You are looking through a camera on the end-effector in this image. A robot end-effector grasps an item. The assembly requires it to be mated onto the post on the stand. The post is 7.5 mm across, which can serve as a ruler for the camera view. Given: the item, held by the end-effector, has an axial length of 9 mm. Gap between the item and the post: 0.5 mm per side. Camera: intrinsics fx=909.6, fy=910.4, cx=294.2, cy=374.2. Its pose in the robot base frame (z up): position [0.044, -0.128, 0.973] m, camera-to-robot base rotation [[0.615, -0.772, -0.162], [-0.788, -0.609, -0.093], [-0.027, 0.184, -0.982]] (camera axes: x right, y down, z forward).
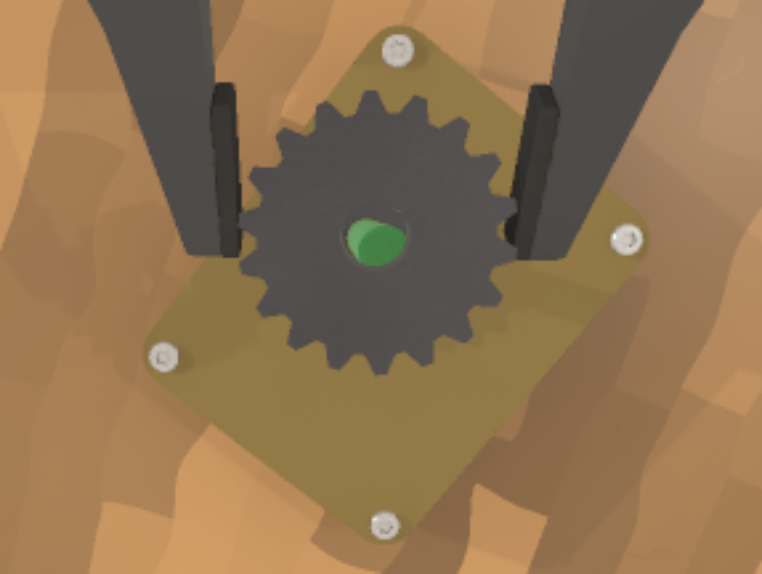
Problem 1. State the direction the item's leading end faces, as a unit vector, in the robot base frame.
[0.04, -0.03, -1.00]
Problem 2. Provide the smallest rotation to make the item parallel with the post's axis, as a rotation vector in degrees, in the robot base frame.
[1, 2, 0]
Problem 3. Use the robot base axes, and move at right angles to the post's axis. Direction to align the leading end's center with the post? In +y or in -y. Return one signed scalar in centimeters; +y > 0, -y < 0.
-0.32
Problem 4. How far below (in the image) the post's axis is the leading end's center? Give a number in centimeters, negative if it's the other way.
-0.28
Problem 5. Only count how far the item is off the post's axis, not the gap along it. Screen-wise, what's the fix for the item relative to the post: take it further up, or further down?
Take it further down on the screen.
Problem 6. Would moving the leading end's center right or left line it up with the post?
Right
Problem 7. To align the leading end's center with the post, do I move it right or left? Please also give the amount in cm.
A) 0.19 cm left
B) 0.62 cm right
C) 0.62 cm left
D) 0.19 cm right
D
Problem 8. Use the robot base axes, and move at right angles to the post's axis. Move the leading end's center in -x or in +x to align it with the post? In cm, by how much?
0.10 cm -x
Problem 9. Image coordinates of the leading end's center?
(374, 233)
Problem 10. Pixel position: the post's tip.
(384, 252)
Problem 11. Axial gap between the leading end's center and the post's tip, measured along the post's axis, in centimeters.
Unclear from nearly end-on: probably 0.40 to 1.80 cm. A look from the side would settle it.
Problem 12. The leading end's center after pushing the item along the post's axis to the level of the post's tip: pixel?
(371, 232)
